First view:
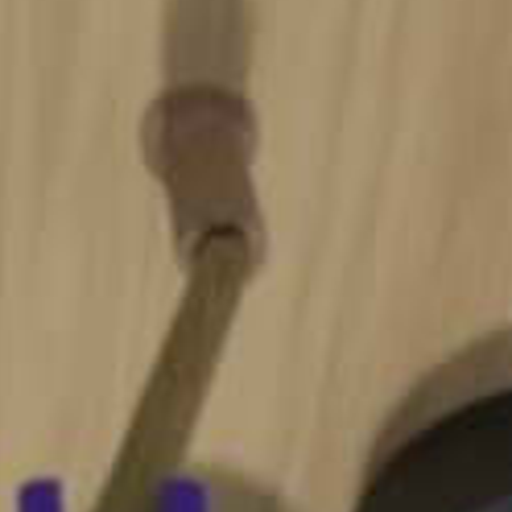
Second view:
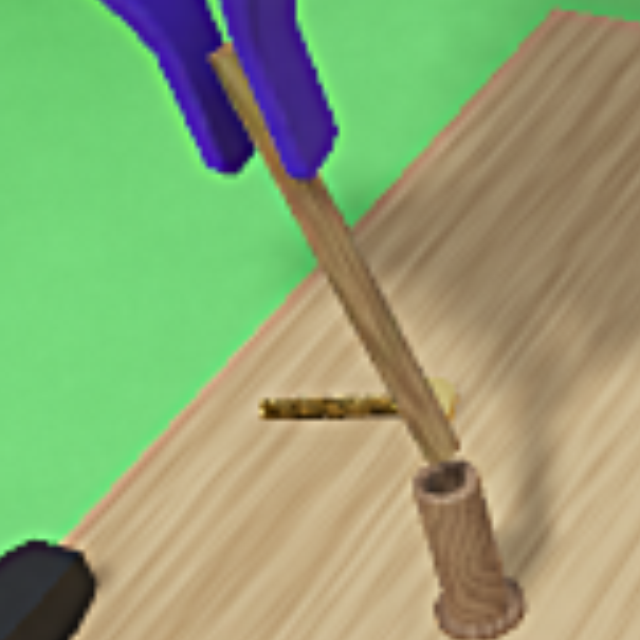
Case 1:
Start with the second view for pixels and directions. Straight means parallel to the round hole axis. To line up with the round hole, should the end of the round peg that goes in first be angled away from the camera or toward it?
away

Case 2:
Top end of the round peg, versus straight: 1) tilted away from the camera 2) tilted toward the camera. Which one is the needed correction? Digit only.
2

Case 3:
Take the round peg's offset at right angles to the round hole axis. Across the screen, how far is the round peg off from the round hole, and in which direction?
1 mm to the right

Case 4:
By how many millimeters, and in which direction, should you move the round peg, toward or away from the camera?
1 mm toward the camera

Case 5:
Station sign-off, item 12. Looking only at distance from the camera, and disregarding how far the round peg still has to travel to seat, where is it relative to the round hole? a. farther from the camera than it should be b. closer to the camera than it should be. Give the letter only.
a

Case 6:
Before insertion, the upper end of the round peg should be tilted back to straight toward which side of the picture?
Right
